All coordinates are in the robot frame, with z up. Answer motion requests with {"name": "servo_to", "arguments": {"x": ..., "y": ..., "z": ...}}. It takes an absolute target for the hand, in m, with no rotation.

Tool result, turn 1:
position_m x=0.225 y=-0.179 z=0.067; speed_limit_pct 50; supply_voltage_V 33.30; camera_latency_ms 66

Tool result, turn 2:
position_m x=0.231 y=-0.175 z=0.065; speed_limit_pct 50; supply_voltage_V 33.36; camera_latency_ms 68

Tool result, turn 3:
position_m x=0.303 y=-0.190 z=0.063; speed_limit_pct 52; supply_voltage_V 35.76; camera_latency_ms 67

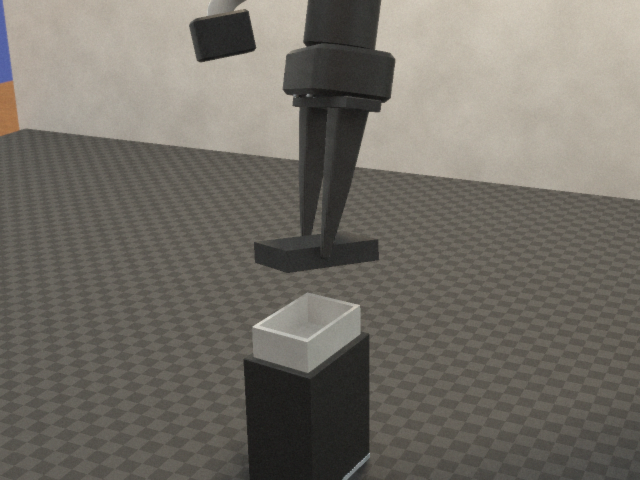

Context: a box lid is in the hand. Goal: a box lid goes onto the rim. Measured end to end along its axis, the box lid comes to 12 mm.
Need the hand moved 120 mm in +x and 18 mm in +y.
{"name": "servo_to", "arguments": {"x": 0.423, "y": -0.172, "z": 0.063}}
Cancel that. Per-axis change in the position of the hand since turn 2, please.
x=0.072 y=-0.015 z=-0.002
